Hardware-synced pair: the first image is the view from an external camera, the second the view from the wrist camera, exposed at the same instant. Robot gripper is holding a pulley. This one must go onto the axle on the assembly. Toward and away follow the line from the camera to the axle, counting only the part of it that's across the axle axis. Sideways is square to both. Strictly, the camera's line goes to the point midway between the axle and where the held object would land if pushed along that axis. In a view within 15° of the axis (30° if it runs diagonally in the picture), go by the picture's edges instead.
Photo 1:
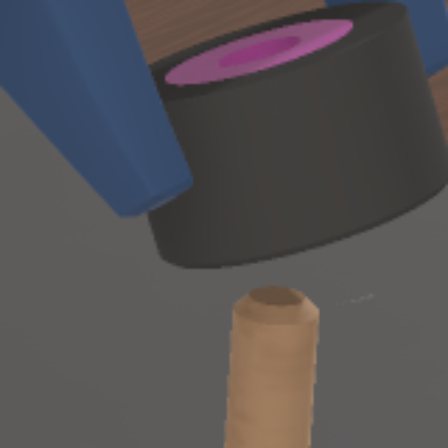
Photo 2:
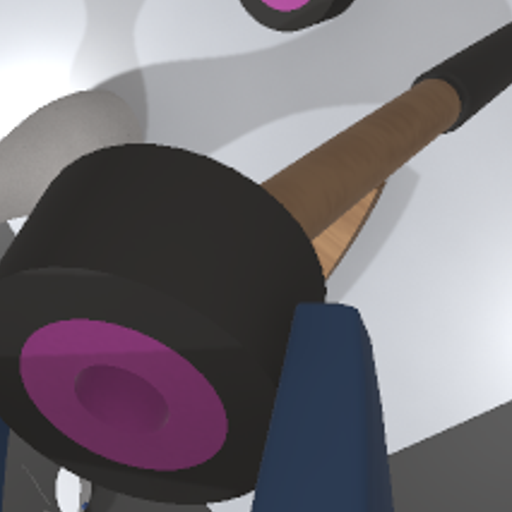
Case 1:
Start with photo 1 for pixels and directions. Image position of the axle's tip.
[277, 296]
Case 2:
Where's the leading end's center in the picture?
[308, 217]
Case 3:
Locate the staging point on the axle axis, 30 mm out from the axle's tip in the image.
[294, 24]
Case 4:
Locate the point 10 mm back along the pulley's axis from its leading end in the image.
[281, 128]
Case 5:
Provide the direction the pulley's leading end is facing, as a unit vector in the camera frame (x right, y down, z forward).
[0.28, 0.94, 0.19]
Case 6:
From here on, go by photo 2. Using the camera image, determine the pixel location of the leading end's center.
[179, 267]
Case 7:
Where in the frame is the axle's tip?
[246, 242]
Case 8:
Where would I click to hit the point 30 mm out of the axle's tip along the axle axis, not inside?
[84, 368]
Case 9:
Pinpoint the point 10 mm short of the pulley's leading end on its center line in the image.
[148, 335]
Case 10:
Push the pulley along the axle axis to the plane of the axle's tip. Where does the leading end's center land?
[216, 240]
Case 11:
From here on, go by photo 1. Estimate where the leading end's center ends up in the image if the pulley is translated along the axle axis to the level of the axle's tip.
[303, 288]
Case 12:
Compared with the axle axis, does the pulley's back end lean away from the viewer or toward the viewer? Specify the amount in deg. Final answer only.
away, 7°
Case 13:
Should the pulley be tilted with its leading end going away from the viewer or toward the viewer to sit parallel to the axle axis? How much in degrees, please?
away, 7°
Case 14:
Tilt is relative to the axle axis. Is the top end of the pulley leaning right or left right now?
Left
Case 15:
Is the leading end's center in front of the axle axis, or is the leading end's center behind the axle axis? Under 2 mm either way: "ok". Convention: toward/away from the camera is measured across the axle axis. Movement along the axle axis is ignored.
behind
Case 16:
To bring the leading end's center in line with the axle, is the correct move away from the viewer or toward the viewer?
toward
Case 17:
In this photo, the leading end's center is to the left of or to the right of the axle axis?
right
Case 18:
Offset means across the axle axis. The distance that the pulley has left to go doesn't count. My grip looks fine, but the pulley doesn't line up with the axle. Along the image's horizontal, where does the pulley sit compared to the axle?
To the right of it.
